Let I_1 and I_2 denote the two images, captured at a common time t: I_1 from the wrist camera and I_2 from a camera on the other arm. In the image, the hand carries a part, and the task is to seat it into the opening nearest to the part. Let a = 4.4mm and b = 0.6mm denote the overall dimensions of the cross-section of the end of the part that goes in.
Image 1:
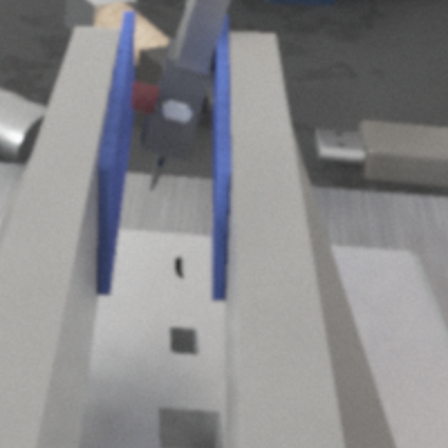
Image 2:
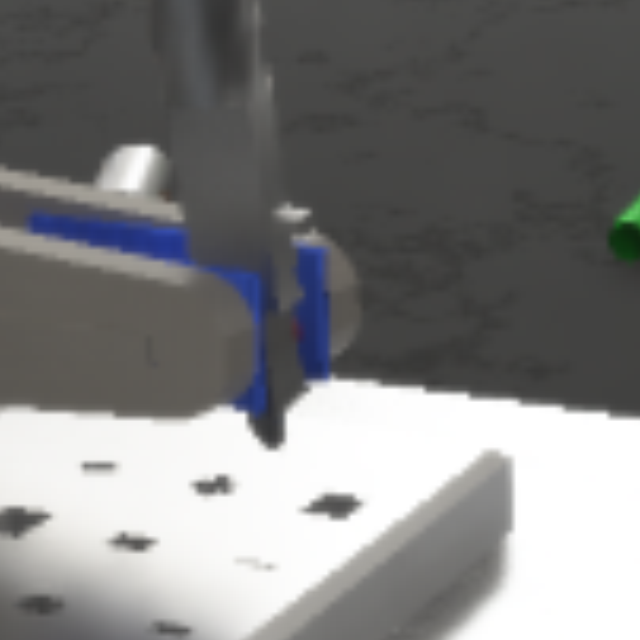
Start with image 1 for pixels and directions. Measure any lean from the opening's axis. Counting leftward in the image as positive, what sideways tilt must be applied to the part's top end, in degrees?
10°
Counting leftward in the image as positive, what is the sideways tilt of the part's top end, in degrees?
-10°
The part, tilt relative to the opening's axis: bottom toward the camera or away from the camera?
Toward
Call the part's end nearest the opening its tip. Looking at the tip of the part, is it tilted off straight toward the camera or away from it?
Toward
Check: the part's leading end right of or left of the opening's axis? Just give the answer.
Left
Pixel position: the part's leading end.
(151, 187)
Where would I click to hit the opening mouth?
(178, 266)
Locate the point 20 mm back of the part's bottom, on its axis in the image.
(201, 23)
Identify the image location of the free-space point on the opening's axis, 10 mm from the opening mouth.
(187, 189)
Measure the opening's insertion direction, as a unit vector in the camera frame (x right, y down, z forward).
[-0.08, 0.94, 0.34]
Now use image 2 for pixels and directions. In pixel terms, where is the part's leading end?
(272, 448)
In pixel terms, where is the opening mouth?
(257, 564)
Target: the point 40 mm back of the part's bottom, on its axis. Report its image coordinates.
(212, 64)
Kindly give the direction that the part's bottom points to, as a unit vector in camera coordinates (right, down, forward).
[0.09, 0.93, 0.36]
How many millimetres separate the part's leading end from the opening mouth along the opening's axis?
9.9 mm
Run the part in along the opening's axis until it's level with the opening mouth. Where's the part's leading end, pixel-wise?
(279, 546)
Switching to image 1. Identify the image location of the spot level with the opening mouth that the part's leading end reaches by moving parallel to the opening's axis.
(143, 264)
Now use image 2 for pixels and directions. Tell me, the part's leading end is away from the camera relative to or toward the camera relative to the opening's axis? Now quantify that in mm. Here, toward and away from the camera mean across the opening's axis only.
Away, 3.4 mm
